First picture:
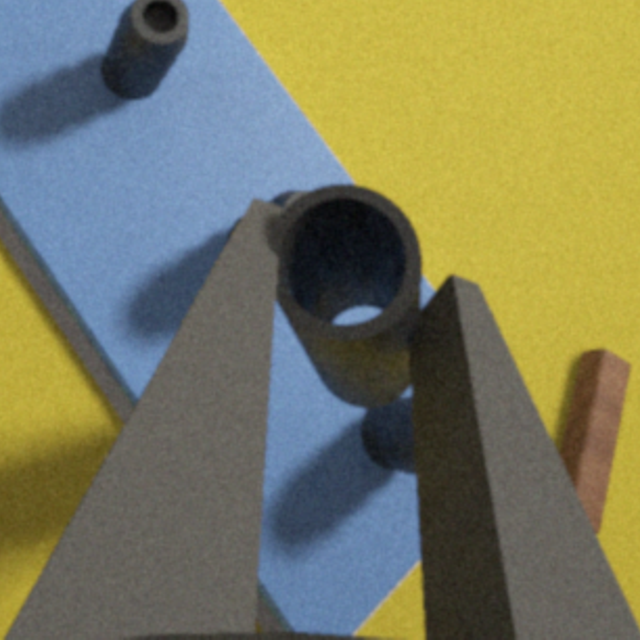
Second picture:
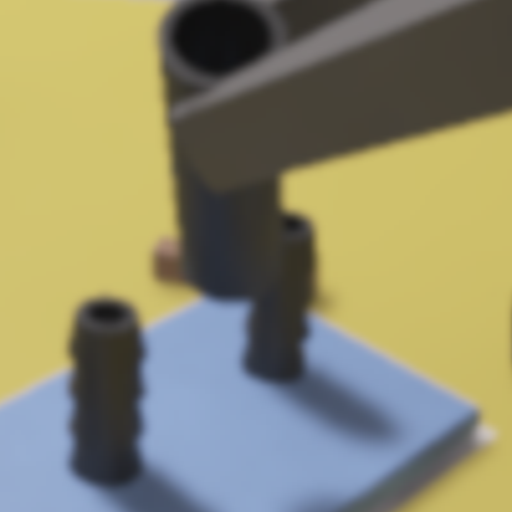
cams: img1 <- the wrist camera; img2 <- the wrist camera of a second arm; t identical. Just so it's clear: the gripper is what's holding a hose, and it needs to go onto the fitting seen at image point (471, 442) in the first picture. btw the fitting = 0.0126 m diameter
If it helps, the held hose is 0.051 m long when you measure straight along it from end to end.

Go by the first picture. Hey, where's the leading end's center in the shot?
[365, 351]
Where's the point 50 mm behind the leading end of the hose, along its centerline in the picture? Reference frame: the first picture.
[343, 262]
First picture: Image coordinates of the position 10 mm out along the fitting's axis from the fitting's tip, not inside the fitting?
[505, 446]
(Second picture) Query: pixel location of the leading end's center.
[231, 261]
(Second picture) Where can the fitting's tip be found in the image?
[287, 223]
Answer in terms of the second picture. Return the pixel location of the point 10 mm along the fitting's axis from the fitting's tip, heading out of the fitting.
[292, 170]
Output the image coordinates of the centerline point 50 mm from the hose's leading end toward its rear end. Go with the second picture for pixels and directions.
[222, 44]
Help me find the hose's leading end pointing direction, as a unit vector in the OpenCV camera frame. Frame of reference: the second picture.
[-0.09, 0.39, 0.92]
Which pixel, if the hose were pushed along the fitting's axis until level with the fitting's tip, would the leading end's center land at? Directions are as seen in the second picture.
[229, 285]
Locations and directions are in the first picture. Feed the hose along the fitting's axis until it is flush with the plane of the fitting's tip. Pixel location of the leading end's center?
[354, 351]
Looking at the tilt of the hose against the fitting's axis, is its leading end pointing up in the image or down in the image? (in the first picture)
Down
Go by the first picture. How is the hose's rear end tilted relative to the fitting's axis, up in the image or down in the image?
Up
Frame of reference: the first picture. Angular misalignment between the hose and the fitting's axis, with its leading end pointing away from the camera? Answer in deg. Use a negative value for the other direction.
25
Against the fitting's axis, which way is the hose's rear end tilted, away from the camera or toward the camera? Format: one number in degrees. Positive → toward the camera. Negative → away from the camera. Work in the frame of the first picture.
25
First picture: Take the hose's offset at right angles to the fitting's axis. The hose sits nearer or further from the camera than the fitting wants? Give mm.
Nearer, 19.4 mm.
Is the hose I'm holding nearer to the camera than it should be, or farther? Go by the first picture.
It's nearer than it should be.
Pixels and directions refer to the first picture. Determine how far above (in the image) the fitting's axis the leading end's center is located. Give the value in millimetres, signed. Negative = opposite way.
12.4
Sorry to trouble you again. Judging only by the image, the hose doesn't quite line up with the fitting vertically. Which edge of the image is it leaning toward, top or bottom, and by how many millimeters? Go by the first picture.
Top, 12.4 mm
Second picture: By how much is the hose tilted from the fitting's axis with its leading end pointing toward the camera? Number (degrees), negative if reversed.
-26
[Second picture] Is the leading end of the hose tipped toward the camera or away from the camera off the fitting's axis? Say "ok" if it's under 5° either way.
Away
